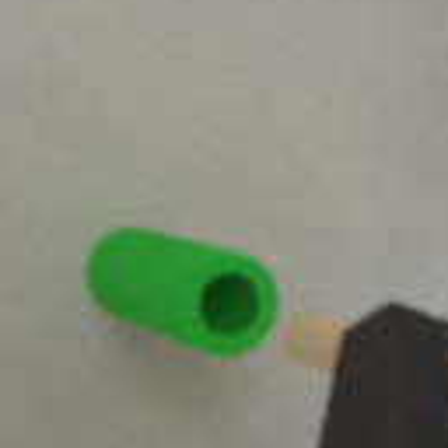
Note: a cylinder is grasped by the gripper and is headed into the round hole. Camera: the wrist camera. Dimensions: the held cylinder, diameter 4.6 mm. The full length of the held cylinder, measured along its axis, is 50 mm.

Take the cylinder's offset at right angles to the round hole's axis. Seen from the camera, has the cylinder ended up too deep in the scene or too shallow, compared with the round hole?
Too deep

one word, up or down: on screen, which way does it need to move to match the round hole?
up
